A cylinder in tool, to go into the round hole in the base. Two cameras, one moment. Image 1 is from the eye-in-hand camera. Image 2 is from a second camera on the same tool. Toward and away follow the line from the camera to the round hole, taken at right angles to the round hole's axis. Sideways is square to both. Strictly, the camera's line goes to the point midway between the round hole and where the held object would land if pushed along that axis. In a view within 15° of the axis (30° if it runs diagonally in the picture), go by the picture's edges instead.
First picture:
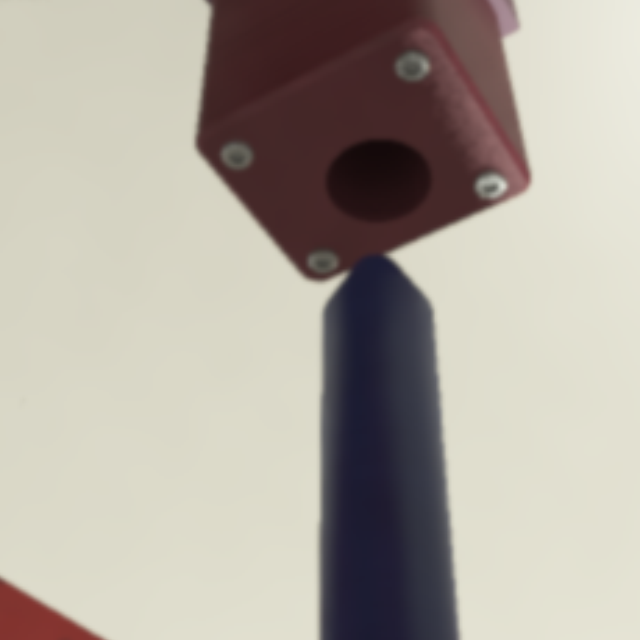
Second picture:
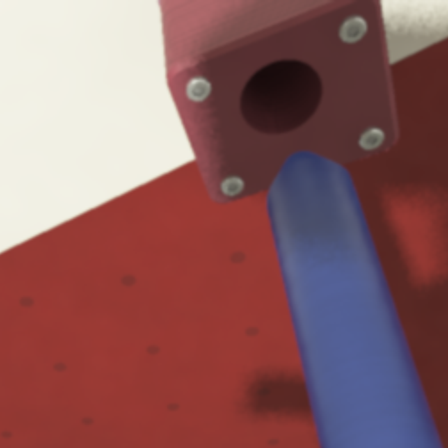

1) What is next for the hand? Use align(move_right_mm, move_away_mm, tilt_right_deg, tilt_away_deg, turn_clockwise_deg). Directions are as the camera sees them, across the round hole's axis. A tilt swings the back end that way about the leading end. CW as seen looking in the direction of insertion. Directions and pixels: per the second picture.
align(-0.7, -1.1, -1, 1, 0)
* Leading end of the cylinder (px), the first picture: (376, 270)
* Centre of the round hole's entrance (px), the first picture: (378, 181)
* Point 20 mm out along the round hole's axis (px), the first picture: (384, 273)
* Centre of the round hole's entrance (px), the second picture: (280, 98)
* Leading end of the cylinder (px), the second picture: (300, 166)
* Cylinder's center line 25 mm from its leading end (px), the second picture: (326, 260)
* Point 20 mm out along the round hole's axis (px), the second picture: (295, 161)
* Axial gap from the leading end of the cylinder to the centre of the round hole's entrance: 20 mm
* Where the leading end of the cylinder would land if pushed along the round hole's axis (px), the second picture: (285, 102)
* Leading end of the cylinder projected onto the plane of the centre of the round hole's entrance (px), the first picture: (370, 178)
